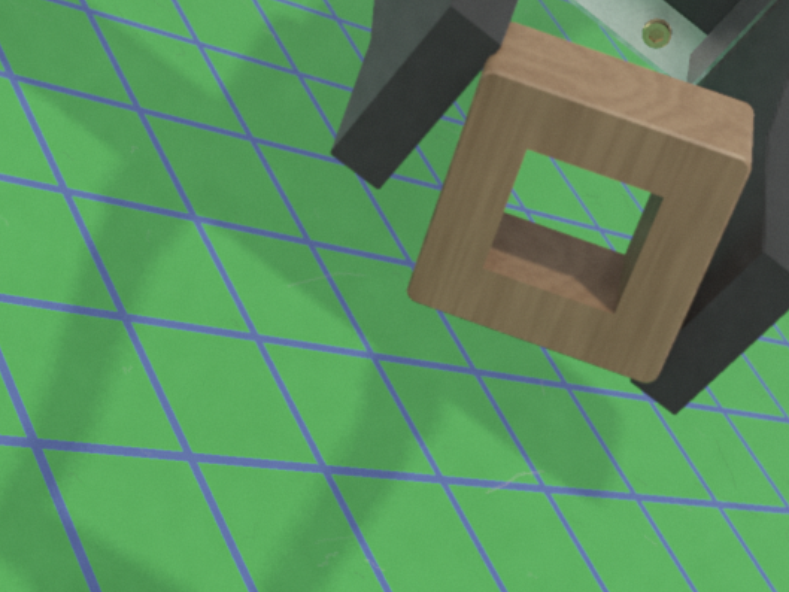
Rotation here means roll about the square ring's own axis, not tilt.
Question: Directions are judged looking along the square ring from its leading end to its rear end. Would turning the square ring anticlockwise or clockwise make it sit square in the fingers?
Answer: Clockwise
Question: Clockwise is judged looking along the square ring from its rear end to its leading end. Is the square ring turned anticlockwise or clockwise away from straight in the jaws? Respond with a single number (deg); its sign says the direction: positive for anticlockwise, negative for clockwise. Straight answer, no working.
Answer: -20
